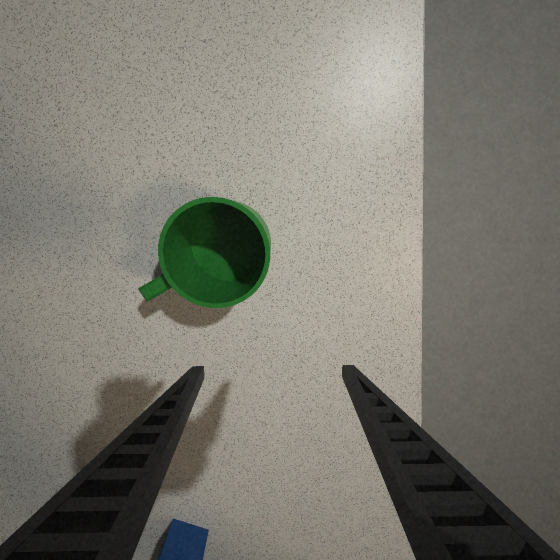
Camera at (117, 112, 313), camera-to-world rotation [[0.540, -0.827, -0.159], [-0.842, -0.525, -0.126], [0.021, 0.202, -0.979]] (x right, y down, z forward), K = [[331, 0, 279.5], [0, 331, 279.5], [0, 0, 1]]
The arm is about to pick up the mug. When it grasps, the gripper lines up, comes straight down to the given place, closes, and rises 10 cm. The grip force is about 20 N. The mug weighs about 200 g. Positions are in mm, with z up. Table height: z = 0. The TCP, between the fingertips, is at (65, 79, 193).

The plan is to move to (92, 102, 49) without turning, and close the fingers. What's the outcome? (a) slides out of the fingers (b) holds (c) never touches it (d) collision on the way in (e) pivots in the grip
b

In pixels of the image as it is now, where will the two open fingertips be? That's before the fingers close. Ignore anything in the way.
(232, 245) and (299, 245)
